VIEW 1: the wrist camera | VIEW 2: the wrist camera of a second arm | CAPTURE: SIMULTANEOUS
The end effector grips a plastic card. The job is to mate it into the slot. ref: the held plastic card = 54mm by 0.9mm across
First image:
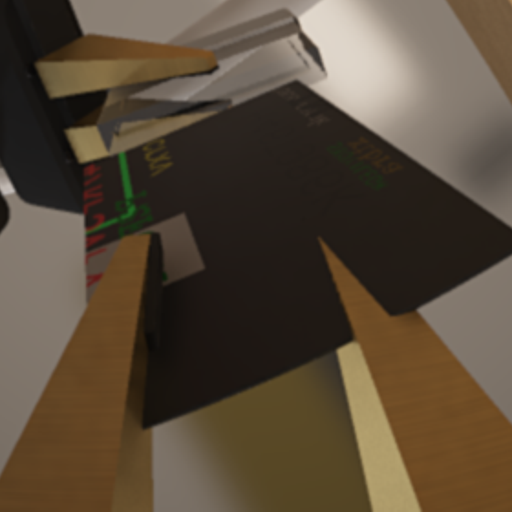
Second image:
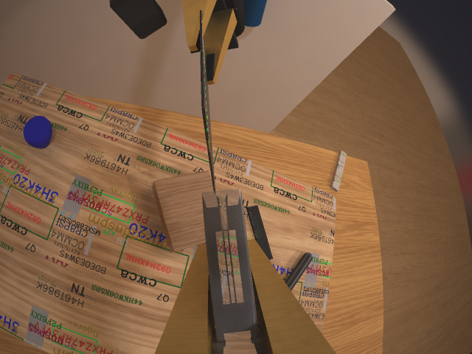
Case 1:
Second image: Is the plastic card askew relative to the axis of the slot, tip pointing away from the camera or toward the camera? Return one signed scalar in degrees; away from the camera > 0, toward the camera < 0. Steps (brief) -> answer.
Tip at [210, 161]
50 mm back along its center line: [205, 78]
If it were straight, that would be at [203, 66]
The difference has a component of 11.2 px away from the camera
At about 1.43 px/mm, that's 11.2 / 1.43 = 7.8 mm
Its tail end leans asin(7.8 / 50) = 9° that way, so its tip points toward the camera
=> -9
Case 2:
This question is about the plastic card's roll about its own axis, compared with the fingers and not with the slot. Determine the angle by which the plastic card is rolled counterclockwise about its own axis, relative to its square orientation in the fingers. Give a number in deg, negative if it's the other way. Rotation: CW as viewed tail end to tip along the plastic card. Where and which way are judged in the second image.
15
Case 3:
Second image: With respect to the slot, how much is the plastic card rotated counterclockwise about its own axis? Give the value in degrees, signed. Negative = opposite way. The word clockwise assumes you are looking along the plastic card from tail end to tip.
0
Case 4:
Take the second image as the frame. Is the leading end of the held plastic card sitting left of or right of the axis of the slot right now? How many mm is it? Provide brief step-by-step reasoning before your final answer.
Tip at [210, 161], slot at [224, 217]
Gap along the axis ≈ 20.3 mm
Pushed straight in, it lands at [214, 215]
Its miss has a component of 8.9 px left
Scale that way ≈ 2.85 px/mm
Offset = 8.9 / 2.85 = 3.1 mm
=> Left, 3.1 mm
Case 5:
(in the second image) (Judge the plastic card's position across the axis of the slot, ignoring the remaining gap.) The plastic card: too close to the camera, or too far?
Too close
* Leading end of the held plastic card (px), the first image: [192, 124]
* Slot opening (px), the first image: [211, 102]
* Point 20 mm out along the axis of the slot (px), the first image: [215, 129]
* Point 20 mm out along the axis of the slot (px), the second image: [219, 166]
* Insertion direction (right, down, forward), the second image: [0.11, 0.93, -0.36]
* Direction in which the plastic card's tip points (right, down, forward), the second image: [0.11, 0.86, -0.50]
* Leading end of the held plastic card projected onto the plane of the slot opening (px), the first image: [190, 98]
